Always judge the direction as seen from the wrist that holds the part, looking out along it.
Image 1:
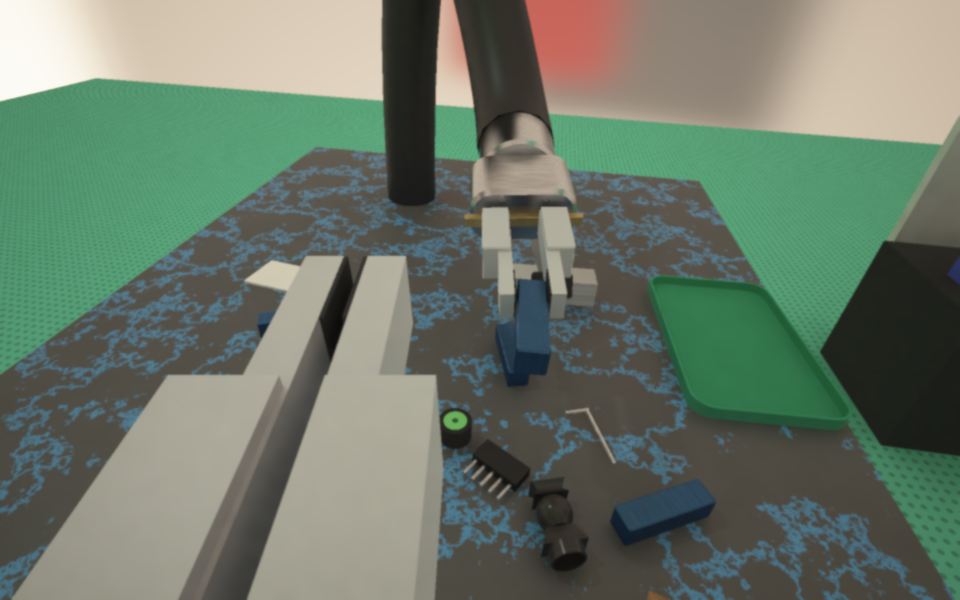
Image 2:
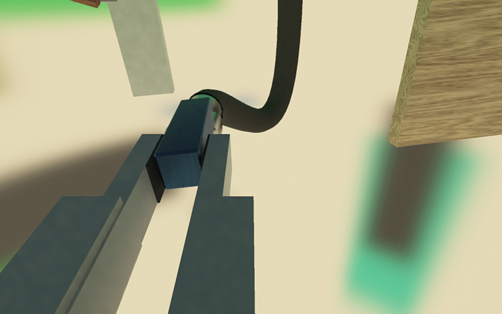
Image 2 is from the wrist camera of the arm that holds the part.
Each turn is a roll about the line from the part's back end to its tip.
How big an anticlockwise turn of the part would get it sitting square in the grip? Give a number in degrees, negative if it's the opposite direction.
-5
